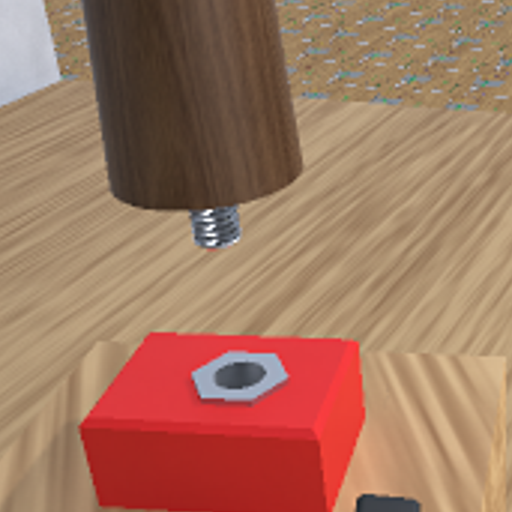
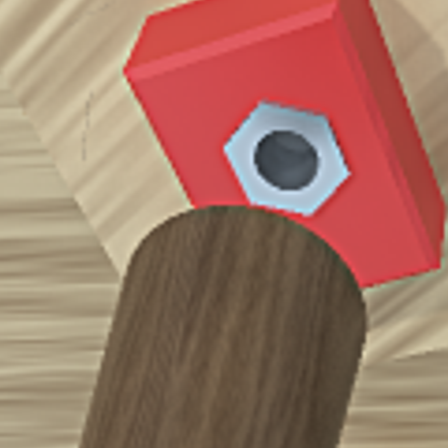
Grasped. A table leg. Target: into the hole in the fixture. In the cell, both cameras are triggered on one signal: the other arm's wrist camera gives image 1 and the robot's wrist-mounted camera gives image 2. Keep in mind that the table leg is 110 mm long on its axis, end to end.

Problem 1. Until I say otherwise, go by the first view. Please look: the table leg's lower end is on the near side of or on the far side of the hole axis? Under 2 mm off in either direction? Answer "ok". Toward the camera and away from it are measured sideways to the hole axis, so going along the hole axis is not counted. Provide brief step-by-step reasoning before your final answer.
The first view: leading end at [218, 240], hole at [239, 375]
The second view: leading end at [259, 263], hole at [286, 161]
Let g be the gap along the axis, d the offset away from the first view's camera, and s the offset to the right in the first view
s ≈ 0.1 mm
In the first view it looks 22.3 mm out along the axis: 0.86 g + 0.51 d = 22.3
In the second view it looks -0.1 mm across the axis (right is positive): -0.52 d - 0.85 s = -0.1
Solving: g = 25.9 mm, d = 0.0 mm
Final answer: ok
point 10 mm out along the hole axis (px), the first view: [231, 325]
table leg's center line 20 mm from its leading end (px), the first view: [198, 120]
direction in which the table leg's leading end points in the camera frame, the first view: [0.06, 0.85, 0.53]
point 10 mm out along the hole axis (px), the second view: [276, 198]
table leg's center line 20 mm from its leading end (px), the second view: [234, 357]
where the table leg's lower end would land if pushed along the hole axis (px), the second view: [285, 161]
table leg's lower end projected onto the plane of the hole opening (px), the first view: [239, 374]

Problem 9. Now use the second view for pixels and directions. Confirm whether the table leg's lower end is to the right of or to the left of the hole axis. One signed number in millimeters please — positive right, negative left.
-0.1
